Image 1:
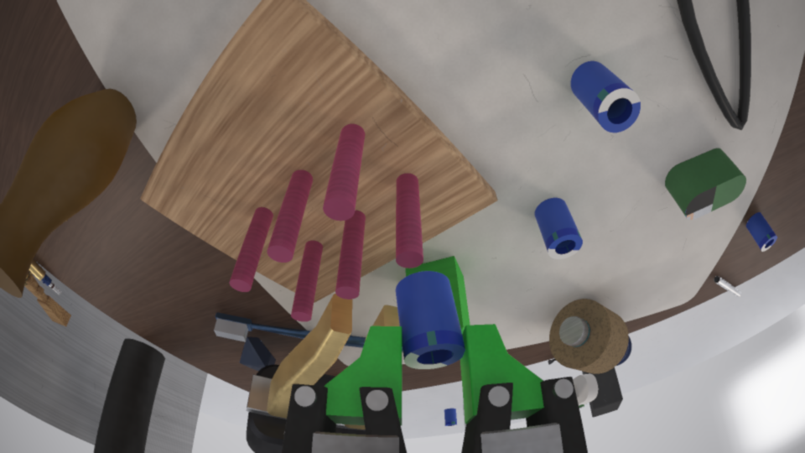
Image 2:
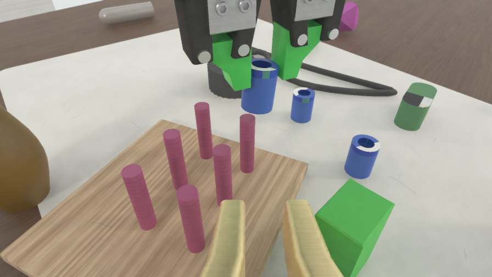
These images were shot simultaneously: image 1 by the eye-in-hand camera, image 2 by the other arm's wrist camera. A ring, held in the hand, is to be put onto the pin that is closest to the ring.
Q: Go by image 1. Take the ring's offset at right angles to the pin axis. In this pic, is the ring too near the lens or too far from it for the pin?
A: Too far
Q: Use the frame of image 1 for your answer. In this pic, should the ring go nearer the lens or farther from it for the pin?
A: Nearer
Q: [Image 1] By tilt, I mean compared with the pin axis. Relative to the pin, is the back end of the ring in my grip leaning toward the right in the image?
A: Yes
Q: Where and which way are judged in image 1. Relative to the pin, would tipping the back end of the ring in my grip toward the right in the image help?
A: No
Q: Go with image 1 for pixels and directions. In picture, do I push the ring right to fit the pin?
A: No
